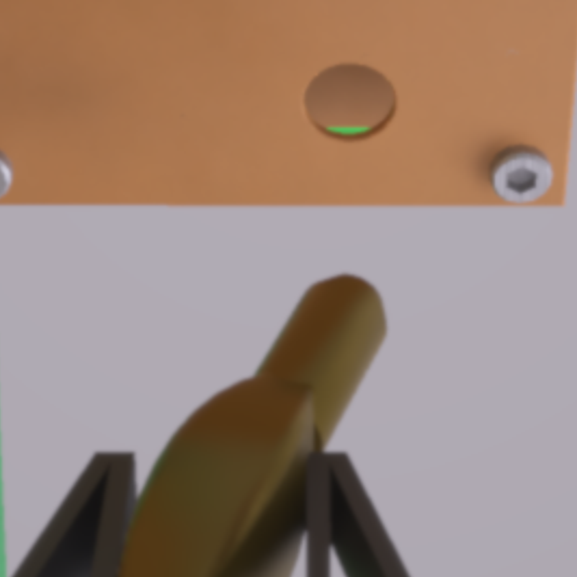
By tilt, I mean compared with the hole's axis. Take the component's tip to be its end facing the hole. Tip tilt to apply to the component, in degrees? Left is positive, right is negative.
+22°
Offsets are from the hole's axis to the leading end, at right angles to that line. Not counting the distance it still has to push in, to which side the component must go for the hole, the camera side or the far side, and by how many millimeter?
To the camera side, 3.2 mm.
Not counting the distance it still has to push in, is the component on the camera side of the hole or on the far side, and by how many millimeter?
On the far side, 3.2 mm.
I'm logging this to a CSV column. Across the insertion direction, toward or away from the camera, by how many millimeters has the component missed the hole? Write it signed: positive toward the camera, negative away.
-3.2
